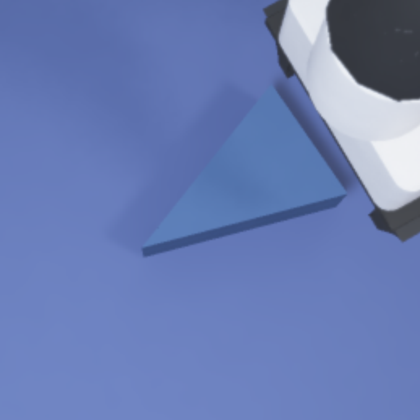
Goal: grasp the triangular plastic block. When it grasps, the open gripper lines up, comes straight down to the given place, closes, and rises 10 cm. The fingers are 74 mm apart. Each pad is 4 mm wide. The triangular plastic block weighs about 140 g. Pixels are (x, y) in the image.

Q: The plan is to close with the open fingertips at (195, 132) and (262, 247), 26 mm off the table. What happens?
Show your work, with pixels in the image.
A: Way in: clear.
The fingers overlap it by 13 mm from their tips.
Width at the pads: 39 mm
Once gripped, the pads press on it about 20° from head-on.
Weight: about 140 g
Center of mass: (251, 182), 14 mm horizontally from the middle of where it's gripped
The pads can hold that.
Answer: It's held firmly, and lifts cleanly.
